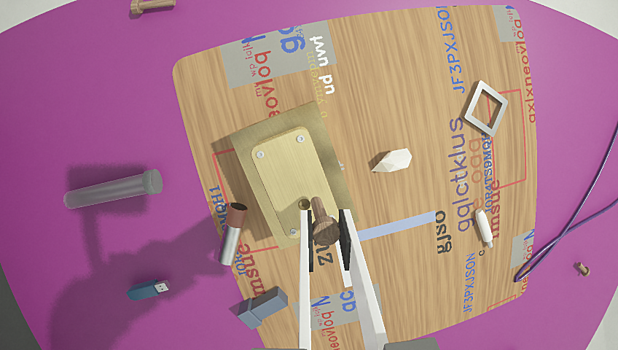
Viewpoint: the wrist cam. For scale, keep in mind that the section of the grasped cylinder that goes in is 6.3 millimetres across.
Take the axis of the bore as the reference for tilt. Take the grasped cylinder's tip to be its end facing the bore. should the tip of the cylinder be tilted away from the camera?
yes
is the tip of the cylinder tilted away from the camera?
no
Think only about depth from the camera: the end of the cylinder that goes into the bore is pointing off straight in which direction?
Toward the camera
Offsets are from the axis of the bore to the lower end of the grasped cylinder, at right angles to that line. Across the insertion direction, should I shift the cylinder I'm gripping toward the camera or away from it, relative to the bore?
I should shift it away from the camera.
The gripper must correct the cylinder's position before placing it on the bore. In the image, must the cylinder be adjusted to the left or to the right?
To the left
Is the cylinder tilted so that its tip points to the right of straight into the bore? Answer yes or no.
no
